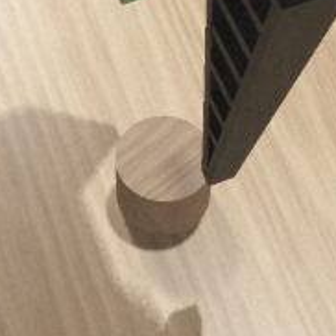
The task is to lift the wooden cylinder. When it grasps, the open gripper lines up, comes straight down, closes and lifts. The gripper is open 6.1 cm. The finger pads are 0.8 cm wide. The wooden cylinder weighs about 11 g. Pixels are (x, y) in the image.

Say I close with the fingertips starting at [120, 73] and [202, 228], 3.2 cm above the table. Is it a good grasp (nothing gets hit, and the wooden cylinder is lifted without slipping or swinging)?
No.
